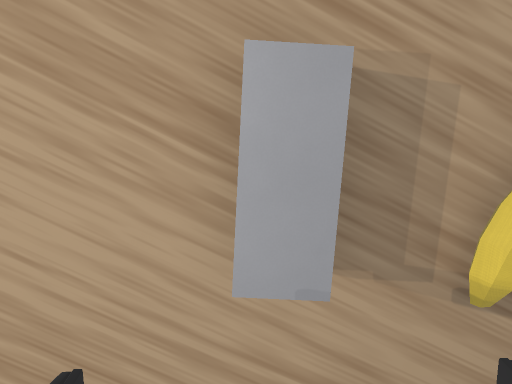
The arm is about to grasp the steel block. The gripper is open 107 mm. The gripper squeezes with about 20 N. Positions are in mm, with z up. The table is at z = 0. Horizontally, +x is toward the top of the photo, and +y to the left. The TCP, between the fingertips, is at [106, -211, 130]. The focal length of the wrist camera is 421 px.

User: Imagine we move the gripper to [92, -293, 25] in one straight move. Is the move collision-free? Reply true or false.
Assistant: false

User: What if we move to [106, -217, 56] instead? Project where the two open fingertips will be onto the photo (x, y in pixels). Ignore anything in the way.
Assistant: [164, 274] and [412, 268]

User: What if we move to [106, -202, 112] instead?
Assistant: [77, 346] and [434, 337]

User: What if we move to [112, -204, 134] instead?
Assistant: [50, 370] and [483, 359]

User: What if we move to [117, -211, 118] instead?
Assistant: [98, 320] and [476, 311]

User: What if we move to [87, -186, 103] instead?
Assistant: [43, 383] and [368, 375]

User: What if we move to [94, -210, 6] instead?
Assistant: [170, 260] and [363, 256]

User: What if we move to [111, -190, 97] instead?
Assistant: [56, 308] and [379, 300]
